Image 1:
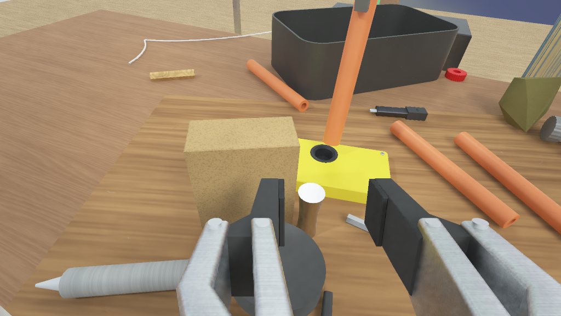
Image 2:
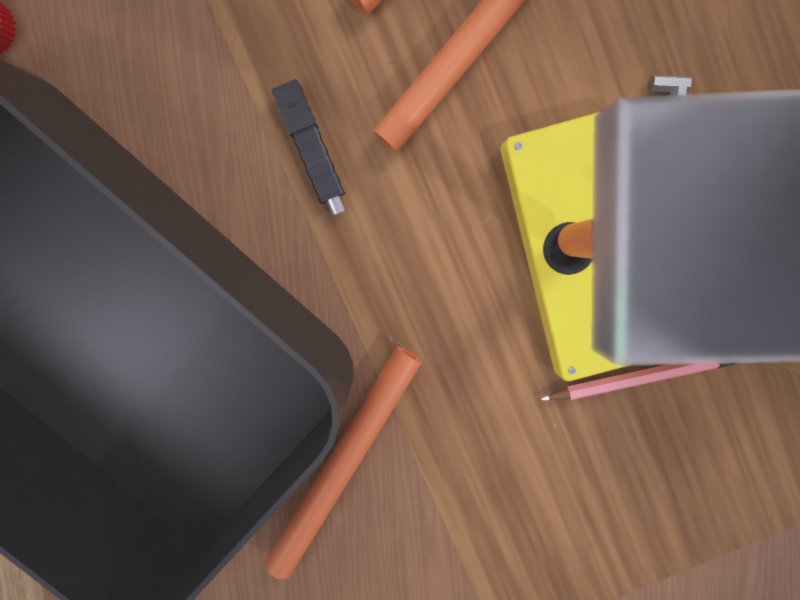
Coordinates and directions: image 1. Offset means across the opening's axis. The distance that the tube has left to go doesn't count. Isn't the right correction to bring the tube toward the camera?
Yes

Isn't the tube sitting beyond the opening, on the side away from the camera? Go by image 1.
Yes

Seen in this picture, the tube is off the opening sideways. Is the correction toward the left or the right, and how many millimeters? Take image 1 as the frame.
Toward the left, 5 mm

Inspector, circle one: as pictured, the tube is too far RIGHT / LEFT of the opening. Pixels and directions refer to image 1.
Right

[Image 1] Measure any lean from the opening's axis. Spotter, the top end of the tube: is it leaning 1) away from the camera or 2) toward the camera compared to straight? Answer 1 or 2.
1

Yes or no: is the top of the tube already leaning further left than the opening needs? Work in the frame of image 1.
no

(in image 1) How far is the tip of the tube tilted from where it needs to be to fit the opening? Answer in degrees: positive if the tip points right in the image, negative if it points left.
-2.8°
